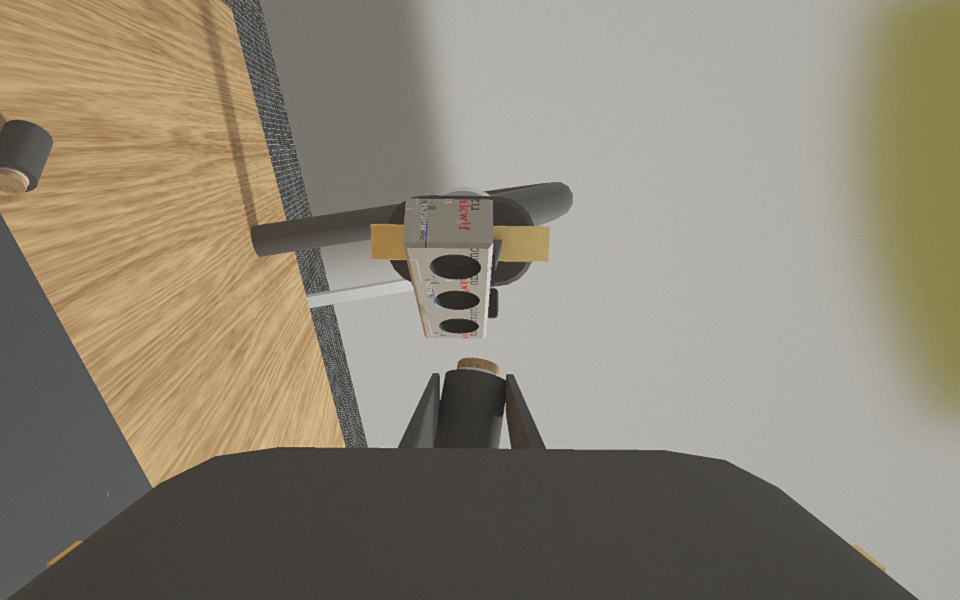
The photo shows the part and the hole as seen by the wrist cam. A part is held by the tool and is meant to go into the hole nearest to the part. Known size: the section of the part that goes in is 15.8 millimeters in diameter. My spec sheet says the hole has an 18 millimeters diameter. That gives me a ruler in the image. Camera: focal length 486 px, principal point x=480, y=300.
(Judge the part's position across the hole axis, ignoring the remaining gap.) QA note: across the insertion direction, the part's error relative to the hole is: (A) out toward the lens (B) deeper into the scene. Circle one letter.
A
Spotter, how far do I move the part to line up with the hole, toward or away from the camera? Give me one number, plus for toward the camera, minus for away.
-1 mm
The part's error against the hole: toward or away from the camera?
Toward
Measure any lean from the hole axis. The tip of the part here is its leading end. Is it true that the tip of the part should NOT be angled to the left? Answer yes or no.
no
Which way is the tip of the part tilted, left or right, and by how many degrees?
Right, 9 degrees
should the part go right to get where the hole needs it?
no
